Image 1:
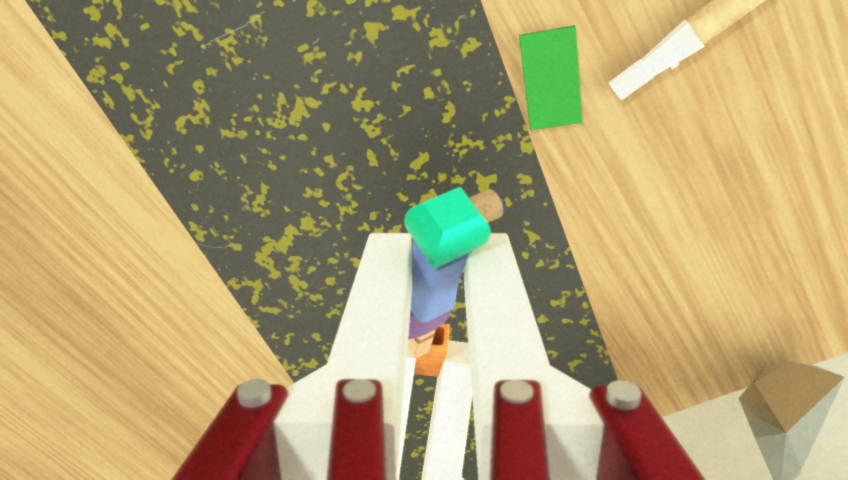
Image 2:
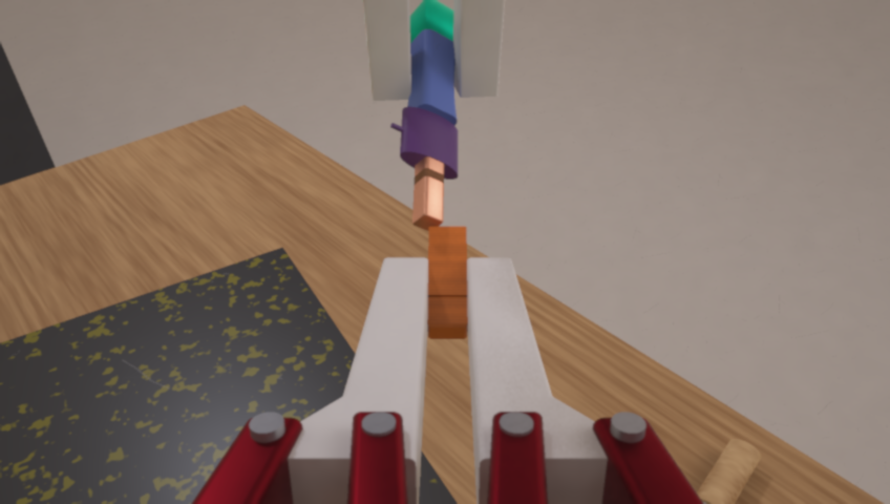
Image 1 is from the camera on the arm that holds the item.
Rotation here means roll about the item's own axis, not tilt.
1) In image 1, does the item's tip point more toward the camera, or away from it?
away
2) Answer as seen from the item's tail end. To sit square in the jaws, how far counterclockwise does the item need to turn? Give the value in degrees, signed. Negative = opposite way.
-31.6
